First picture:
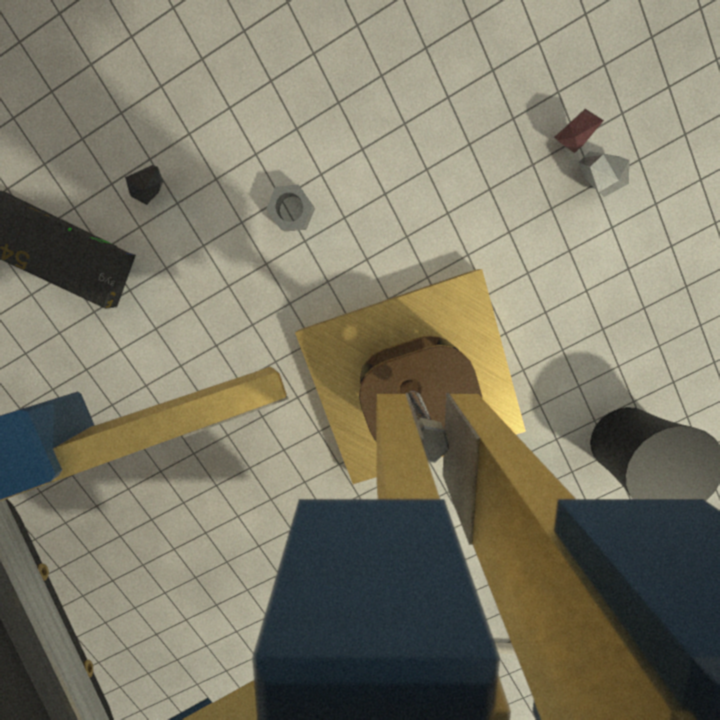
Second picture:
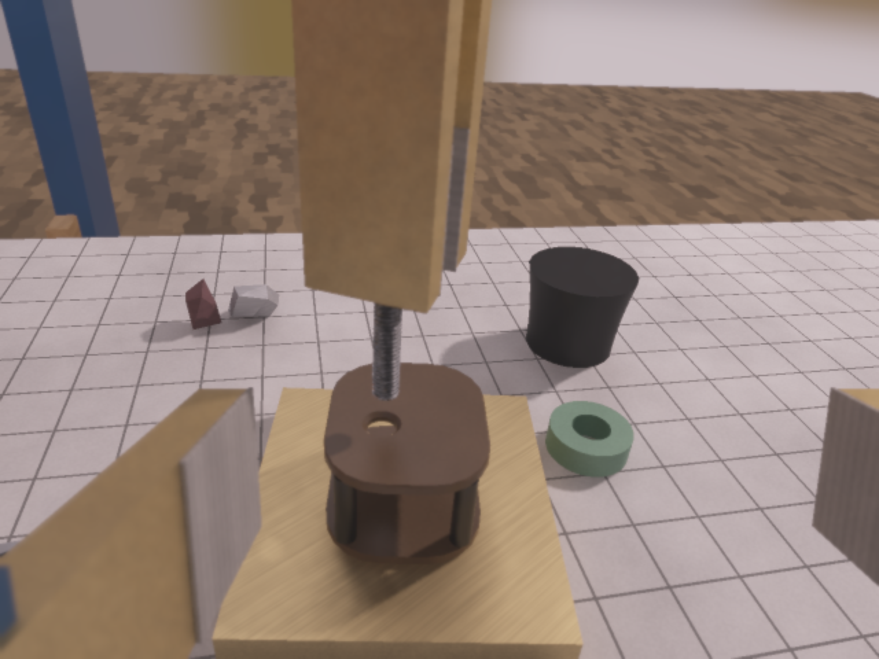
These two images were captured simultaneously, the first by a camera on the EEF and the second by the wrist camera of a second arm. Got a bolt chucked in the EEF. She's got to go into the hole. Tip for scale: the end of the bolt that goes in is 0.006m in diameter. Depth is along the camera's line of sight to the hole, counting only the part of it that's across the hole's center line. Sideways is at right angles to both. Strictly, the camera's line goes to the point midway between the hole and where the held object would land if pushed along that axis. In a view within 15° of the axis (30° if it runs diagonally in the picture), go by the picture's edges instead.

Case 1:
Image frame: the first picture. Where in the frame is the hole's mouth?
[409, 389]
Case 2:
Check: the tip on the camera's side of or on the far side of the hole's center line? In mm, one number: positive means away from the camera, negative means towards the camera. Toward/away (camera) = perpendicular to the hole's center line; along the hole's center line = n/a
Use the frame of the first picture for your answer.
0.6
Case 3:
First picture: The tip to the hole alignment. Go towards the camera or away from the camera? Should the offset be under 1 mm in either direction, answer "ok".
ok
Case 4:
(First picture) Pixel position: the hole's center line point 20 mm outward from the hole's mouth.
[416, 407]
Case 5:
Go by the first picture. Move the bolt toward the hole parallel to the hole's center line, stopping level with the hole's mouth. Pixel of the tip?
[409, 391]
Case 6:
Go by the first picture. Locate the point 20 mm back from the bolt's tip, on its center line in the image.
[420, 420]
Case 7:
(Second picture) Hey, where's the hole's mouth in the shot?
[381, 423]
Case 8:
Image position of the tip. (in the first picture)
[412, 398]
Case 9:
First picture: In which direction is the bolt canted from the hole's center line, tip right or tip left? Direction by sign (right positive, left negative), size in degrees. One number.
0
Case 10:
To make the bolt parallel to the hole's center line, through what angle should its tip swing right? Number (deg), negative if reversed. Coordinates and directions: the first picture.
0
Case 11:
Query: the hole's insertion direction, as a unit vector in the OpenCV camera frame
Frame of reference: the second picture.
[-0.07, 0.84, 0.53]
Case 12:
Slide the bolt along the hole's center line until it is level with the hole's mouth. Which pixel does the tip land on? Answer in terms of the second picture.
[384, 424]
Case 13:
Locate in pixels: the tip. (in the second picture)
[385, 393]
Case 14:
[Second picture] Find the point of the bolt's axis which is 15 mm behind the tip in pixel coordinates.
[387, 336]
